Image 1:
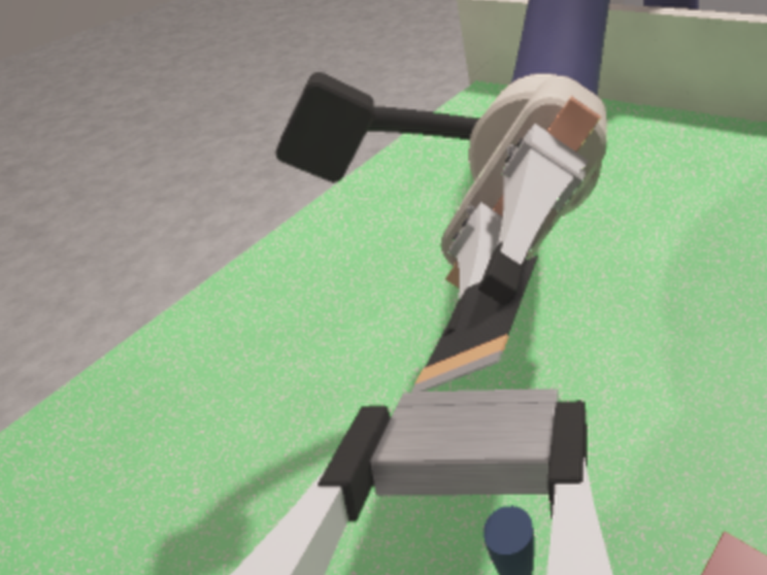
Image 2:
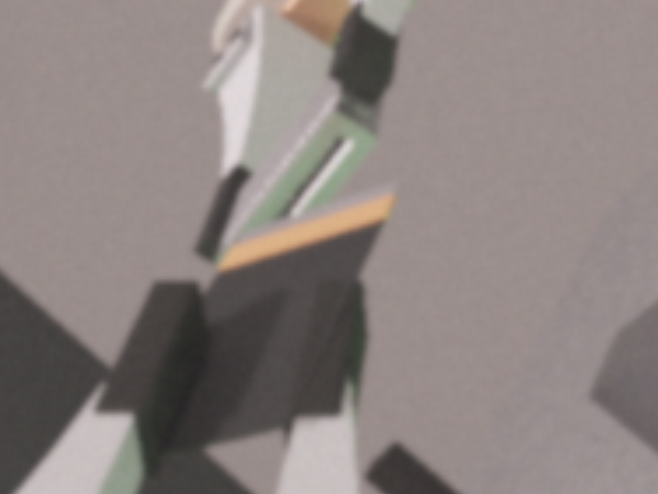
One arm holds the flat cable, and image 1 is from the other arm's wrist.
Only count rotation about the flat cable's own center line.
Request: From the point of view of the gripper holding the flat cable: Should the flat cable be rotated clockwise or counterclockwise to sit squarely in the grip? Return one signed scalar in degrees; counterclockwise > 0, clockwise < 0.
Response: -24
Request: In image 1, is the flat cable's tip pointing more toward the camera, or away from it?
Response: Toward
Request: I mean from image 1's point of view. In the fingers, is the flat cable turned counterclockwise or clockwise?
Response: Clockwise
